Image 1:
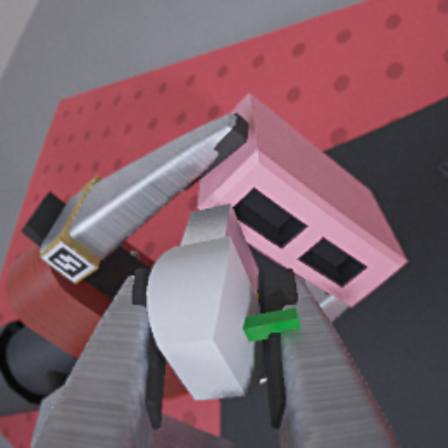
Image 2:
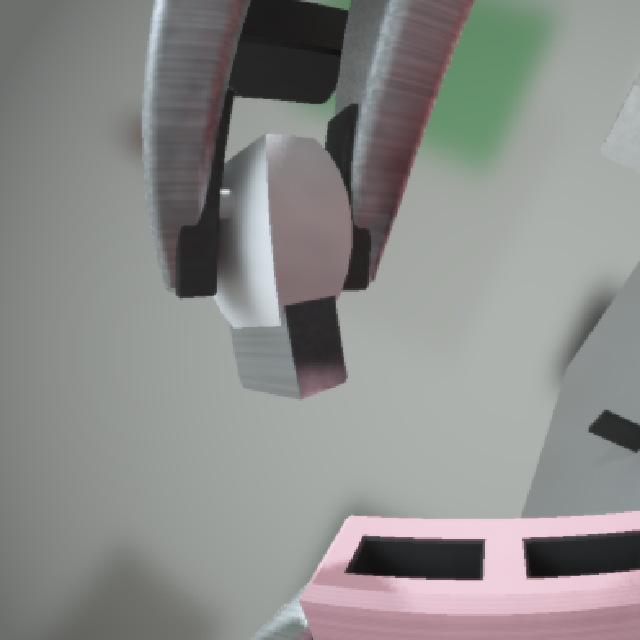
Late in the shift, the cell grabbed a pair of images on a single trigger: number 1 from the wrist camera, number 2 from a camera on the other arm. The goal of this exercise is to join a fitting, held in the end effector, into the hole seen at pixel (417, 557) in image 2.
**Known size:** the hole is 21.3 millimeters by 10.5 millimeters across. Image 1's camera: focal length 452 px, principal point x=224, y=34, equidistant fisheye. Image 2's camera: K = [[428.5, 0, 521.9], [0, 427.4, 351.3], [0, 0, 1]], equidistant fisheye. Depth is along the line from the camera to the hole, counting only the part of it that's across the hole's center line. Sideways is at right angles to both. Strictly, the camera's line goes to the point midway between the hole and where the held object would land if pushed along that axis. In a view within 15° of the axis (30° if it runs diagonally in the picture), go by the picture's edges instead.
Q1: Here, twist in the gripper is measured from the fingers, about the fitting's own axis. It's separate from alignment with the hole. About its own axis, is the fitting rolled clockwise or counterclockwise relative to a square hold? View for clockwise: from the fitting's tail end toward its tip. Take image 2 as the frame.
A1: counterclockwise
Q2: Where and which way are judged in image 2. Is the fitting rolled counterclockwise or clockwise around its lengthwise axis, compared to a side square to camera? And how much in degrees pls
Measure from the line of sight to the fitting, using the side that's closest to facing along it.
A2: counterclockwise, 30°
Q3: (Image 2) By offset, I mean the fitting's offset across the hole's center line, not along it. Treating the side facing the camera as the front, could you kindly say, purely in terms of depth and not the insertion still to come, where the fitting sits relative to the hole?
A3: Behind it
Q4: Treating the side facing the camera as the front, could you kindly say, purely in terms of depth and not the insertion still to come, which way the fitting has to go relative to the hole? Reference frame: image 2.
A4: Toward the front
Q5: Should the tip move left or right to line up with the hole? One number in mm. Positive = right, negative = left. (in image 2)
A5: 16.7
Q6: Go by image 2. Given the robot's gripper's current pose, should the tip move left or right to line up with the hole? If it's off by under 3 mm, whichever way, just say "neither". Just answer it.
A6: right
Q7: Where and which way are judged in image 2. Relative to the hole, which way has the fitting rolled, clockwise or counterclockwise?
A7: clockwise
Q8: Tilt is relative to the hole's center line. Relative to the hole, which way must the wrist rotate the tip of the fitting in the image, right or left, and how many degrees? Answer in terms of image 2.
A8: Left, 5 degrees
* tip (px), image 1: x=226, y=240
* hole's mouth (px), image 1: x=268, y=219
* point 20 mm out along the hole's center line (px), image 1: x=274, y=262
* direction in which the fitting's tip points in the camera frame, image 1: [0.10, -0.19, 0.98]
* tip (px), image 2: x=290, y=385
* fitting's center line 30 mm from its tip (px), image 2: x=266, y=199
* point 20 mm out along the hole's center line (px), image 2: x=403, y=449
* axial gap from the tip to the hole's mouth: 29.1 mm
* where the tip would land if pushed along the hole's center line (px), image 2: x=318, y=539
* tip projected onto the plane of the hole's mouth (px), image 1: x=226, y=177
